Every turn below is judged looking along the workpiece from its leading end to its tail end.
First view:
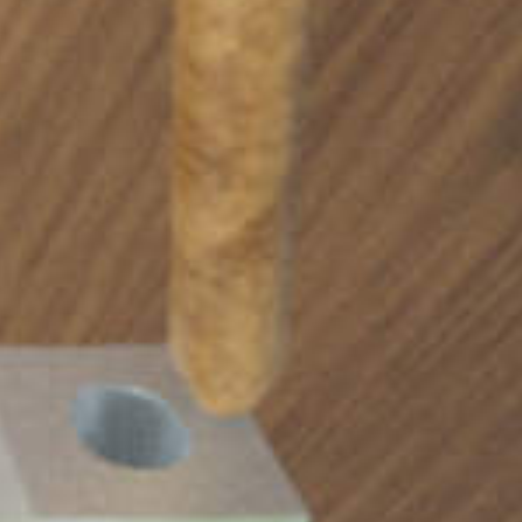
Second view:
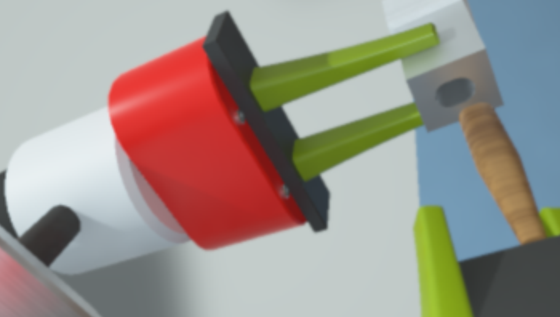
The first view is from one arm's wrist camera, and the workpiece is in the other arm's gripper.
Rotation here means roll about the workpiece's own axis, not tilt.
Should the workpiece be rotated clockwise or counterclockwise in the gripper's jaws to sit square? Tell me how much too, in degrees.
24 deg counterclockwise
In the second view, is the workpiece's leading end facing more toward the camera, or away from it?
away
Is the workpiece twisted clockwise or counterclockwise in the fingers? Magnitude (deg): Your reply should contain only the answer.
24 deg clockwise
